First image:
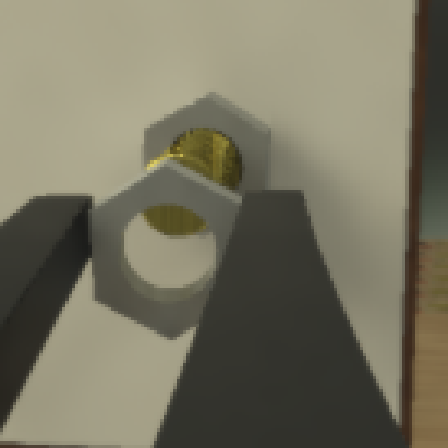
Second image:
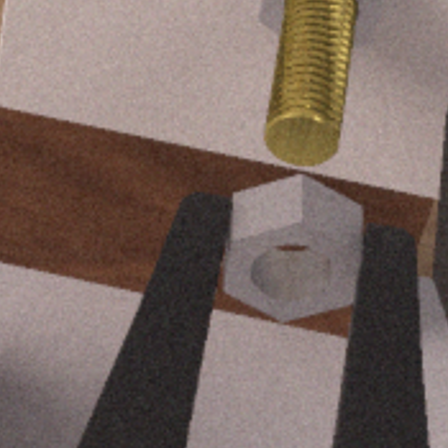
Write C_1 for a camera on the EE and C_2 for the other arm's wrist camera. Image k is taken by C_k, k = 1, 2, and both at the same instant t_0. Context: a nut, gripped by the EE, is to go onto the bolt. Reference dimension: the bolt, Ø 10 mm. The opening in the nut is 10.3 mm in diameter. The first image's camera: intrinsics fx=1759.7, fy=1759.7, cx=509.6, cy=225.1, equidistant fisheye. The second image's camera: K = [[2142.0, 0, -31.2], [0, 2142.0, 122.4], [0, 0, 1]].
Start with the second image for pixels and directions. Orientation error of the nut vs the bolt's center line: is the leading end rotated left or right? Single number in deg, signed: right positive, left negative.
-5.8
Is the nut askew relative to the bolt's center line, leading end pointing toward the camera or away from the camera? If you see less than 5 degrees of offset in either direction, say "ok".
ok
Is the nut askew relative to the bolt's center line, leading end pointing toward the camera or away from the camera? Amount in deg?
away, 1.2 degrees
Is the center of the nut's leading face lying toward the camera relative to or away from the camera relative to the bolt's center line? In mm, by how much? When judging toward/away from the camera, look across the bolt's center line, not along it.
away, 3.4 mm
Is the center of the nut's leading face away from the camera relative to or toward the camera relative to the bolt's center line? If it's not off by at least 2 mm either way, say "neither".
away
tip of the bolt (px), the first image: (177, 196)
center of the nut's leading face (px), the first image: (170, 241)
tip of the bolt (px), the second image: (301, 141)
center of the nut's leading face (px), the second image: (292, 223)
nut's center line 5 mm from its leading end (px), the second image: (292, 252)
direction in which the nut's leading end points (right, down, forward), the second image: [0.11, -0.69, 0.72]
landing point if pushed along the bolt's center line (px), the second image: (301, 160)
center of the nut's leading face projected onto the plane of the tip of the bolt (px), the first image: (183, 225)
